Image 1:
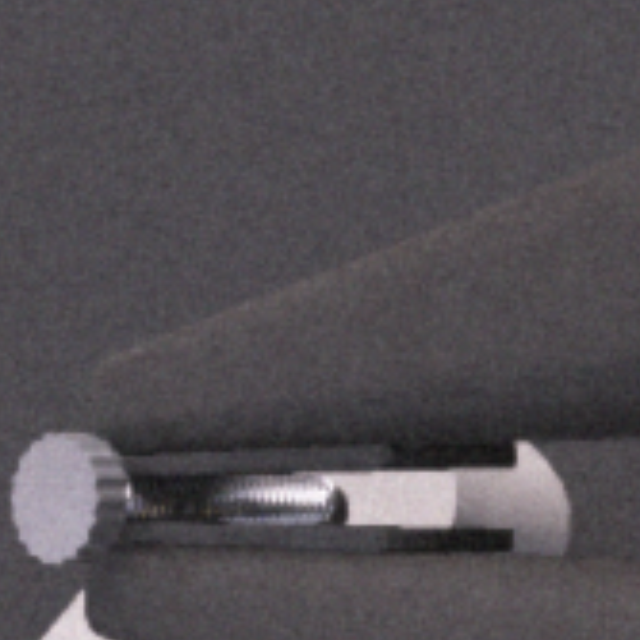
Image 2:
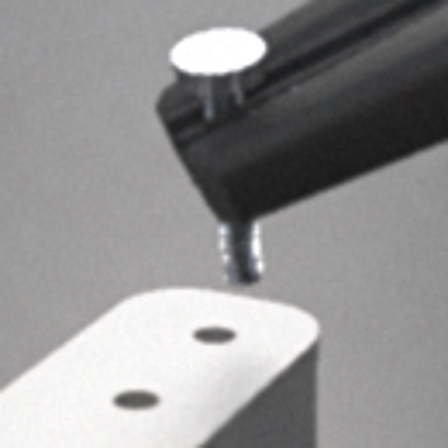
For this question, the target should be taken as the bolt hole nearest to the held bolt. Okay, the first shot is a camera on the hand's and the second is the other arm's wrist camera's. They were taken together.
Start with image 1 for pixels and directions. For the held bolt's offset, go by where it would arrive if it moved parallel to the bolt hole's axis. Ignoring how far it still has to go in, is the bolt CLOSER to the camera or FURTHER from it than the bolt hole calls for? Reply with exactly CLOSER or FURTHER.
CLOSER
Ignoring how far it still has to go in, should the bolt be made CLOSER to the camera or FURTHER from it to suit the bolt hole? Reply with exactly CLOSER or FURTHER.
FURTHER
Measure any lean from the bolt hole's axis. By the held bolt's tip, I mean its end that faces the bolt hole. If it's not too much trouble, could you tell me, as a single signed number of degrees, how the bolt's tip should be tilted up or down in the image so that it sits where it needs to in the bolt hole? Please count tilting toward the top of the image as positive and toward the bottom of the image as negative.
-8°
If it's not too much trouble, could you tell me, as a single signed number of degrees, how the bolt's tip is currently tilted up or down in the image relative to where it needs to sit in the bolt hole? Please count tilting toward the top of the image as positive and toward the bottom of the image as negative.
+8°
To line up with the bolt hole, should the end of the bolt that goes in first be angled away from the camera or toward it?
away
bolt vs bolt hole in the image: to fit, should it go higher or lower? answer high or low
low
